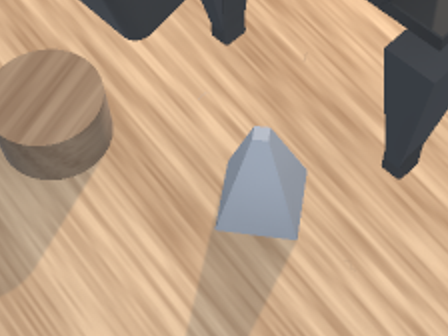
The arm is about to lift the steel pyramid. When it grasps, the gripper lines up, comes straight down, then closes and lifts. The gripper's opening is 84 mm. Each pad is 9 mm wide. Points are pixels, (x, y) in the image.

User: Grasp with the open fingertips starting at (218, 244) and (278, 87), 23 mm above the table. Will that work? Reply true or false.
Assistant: true
